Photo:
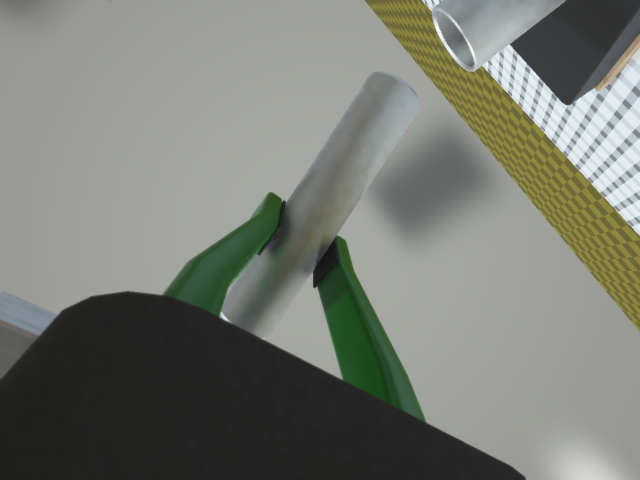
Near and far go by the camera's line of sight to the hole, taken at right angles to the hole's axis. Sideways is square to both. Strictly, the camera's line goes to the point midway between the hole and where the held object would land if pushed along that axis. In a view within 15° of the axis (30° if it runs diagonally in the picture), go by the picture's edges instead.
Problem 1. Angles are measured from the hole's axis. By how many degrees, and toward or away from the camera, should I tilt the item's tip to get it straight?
16.8 degrees, toward the camera.
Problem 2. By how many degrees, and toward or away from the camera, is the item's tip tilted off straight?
16.8 degrees, away from the camera.
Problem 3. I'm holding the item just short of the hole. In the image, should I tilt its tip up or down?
Down
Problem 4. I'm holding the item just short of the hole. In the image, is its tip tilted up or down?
Up
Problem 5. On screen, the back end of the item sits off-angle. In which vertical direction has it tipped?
Down
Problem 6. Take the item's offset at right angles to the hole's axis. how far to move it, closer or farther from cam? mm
farther, 4 mm
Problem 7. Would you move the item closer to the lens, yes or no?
No
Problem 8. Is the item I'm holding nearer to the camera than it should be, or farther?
It's nearer than it should be.
